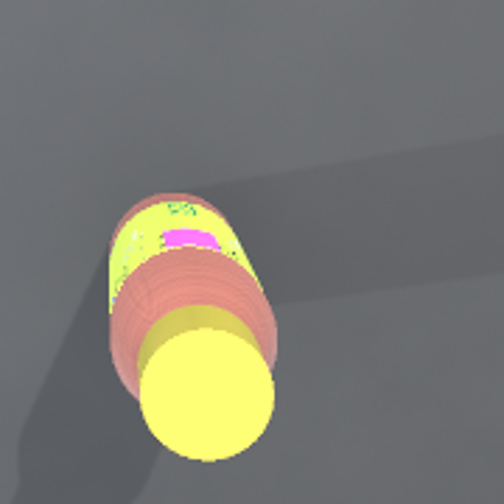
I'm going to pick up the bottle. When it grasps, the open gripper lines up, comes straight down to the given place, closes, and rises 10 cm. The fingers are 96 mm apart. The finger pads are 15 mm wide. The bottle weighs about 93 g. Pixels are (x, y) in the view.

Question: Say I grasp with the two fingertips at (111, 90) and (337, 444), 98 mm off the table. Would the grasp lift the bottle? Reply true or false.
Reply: false
